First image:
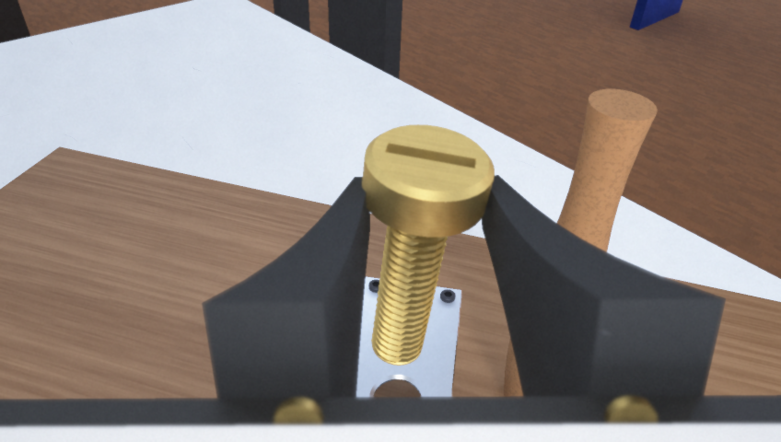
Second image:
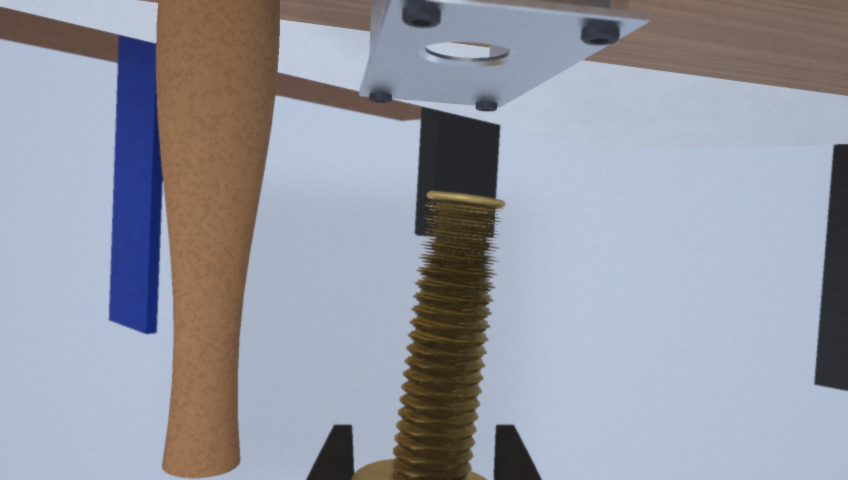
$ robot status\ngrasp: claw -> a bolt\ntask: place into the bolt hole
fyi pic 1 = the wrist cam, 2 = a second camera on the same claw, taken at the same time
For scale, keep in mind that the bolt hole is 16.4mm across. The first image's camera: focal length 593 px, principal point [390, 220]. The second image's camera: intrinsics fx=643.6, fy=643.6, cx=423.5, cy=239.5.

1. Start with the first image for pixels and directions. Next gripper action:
Tilt the bolt's back end 4 degrees to the left, pivoting on its tip. Move the bolt 1.4 mm to the right. Then push it straight in.

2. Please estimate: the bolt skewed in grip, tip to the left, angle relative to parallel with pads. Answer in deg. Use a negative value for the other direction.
7
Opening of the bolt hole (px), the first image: [397, 398]
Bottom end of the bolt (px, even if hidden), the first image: [396, 345]
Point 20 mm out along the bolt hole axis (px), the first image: [400, 360]
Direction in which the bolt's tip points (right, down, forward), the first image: [-0.11, 0.76, 0.64]
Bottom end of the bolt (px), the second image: [466, 196]
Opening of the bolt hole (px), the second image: [467, 55]
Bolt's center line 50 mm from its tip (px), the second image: [433, 448]
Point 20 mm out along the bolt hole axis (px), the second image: [461, 159]
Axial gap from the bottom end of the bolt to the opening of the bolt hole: 27.0 mm
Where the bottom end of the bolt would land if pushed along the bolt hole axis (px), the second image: [474, 56]
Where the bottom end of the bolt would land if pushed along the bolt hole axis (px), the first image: [393, 397]
